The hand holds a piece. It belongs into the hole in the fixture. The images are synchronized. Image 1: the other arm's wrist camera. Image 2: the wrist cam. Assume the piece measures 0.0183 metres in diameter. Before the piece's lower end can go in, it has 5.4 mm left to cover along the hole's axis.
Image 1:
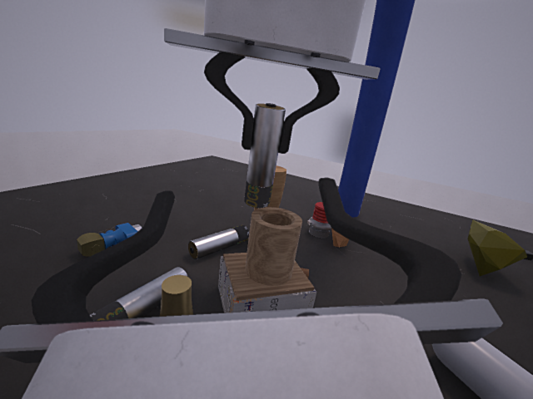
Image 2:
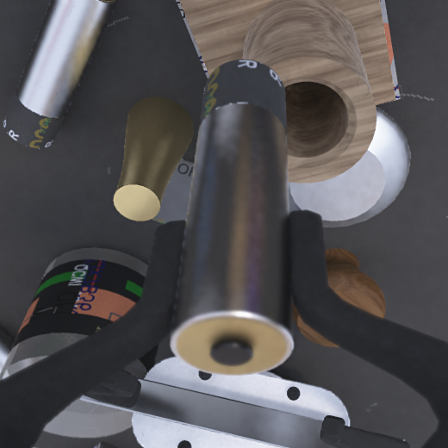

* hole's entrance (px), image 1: (277, 217)
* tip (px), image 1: (257, 201)
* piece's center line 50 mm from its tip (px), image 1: (267, 131)
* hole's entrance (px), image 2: (306, 125)
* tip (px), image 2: (245, 95)
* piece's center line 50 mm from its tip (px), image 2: (236, 269)
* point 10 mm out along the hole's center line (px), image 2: (307, 147)
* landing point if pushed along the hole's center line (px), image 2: (246, 84)
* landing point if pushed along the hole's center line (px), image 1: (256, 208)
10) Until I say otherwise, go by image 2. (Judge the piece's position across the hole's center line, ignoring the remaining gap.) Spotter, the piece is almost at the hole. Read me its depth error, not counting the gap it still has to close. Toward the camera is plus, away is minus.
+11 mm
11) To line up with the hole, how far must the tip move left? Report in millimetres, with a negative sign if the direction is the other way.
-14
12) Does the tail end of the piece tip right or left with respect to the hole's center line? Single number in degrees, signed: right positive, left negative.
0.4
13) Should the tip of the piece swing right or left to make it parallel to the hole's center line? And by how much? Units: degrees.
right, 0.4 degrees
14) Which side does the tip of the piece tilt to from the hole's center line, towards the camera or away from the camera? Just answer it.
towards
